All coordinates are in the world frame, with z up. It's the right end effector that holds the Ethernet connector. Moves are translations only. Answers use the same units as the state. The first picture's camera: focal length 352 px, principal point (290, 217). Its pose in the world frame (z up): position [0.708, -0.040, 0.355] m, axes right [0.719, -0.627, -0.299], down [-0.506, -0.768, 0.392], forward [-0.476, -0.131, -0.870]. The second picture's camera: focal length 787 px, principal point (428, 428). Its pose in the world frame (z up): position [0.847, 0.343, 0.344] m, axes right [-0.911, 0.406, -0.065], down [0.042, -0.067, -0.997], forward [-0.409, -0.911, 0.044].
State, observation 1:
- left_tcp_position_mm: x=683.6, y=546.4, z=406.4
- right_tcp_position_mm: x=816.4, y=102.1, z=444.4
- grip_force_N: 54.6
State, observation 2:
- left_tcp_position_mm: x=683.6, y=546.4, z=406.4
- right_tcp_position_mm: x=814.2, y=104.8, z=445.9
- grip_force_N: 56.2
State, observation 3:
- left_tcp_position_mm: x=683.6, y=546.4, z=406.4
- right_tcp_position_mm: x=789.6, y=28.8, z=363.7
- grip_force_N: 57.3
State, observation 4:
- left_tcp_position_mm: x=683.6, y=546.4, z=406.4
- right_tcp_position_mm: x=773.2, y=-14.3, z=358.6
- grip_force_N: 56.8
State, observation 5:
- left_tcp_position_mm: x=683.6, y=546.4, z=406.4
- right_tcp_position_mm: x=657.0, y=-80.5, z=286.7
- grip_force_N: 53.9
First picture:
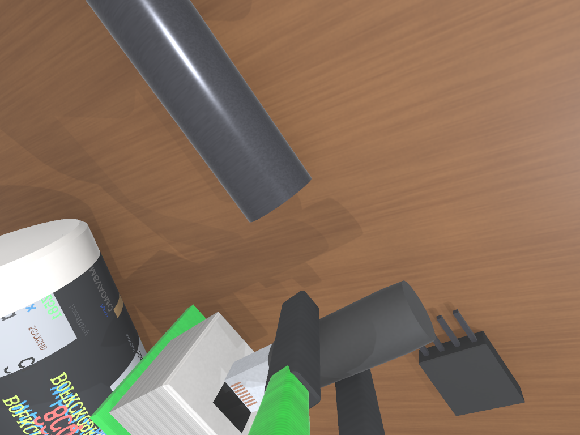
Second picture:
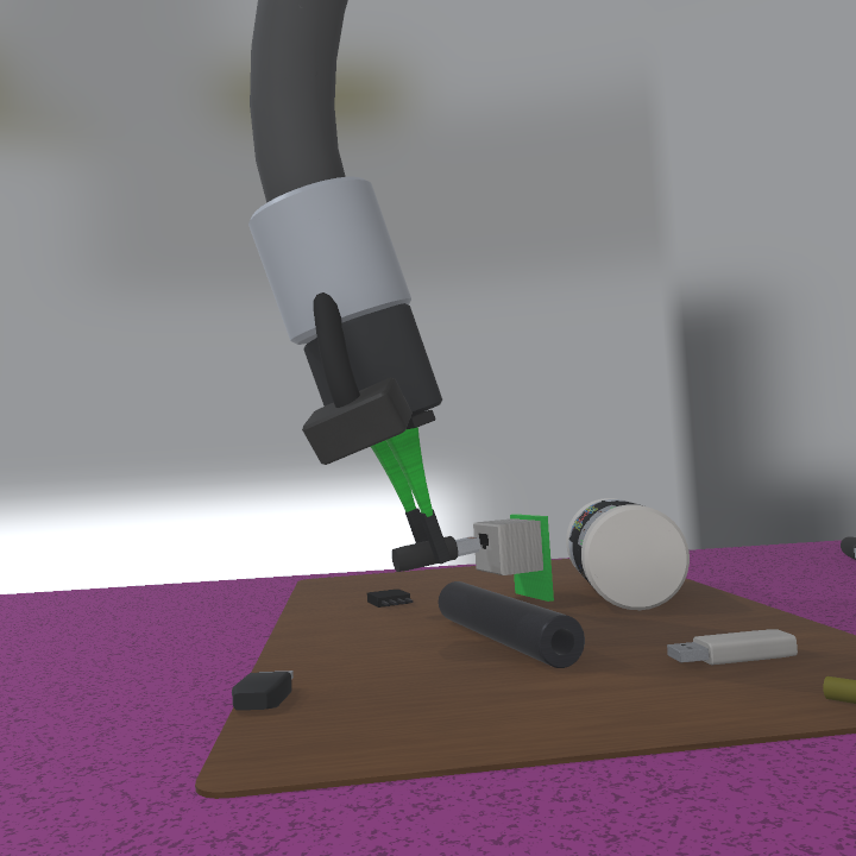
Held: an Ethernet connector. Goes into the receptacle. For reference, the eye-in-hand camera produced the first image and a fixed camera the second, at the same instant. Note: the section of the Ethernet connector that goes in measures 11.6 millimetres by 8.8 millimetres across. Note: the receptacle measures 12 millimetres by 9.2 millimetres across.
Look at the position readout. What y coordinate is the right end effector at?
-80.5
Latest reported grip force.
53.9 N
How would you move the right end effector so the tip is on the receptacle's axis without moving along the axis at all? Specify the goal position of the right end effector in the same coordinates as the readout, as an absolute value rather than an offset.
x=657.0, y=-84.6, z=287.4
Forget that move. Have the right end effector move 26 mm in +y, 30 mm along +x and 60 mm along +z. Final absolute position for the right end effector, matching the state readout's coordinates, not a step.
x=687.0, y=-54.5, z=346.7
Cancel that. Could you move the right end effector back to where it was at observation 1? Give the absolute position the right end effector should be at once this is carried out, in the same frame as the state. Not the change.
x=816.4, y=102.1, z=444.4
